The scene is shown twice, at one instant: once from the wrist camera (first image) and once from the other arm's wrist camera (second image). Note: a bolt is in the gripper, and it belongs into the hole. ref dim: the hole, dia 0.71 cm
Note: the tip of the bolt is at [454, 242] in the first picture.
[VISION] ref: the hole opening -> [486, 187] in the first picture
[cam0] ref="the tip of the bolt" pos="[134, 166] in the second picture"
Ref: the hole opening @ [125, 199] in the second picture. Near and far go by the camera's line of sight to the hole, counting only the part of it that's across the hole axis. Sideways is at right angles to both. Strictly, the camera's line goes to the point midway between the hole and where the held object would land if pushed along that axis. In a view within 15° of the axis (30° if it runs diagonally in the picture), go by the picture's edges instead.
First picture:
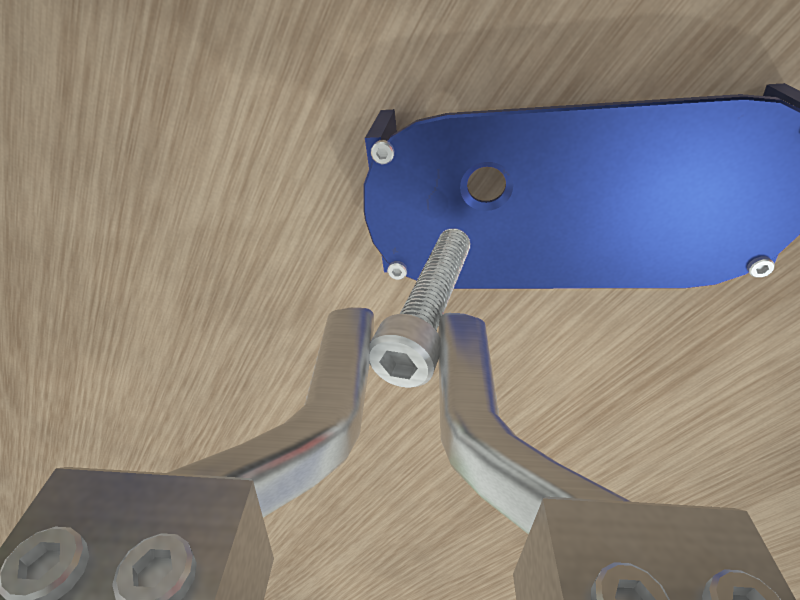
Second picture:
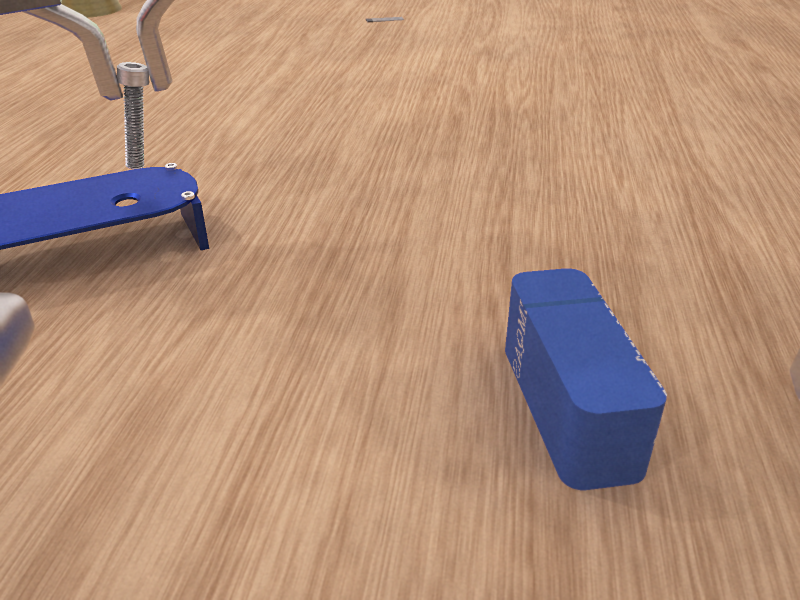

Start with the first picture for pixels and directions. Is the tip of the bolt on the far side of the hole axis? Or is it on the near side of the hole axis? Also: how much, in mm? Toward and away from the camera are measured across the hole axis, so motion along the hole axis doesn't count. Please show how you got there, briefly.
The first picture: tip at [454, 242], hole at [486, 187]
The second picture: tip at [134, 166], hole at [125, 199]
Let g be the gap along the axis, d the offset away from the first picture's camera, and s the offset to the right in the first picture
s ≈ -5.3 mm
In the first picture it looks 9.4 mm out along the axis: 0.41 g + 0.91 d + 0.07 s = 9.4
In the second picture it looks 10.1 mm out along the axis: 0.91 g + 0.42 d - 0.01 s = 10.1
Solving: g = 7.7 mm, d = 7.3 mm
Answer: Far side, 7.3 mm
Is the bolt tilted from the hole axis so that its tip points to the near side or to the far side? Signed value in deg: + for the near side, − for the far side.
0
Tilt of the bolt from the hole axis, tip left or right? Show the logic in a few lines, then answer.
Tip at [454, 242]
30 mm back along its center line: [403, 352]
If it were straight, that would be at [444, 357]
The difference has a component of 41.1 px left
At about 7.5 px/mm, that's 41.1 / 7.5 = 5.5 mm
Its back end leans asin(5.5 / 30) = 11° that way, so its tip points right
Answer: Right
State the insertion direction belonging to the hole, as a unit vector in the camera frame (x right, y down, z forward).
[0.13, -0.60, 0.79]
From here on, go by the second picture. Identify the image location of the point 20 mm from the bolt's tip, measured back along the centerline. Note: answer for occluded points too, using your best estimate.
[133, 105]
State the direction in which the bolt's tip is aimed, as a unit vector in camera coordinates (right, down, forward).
[-0.16, 0.85, 0.50]
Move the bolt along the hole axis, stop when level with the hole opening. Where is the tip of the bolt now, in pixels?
[139, 187]
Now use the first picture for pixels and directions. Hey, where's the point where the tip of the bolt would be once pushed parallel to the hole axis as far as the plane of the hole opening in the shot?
[456, 221]
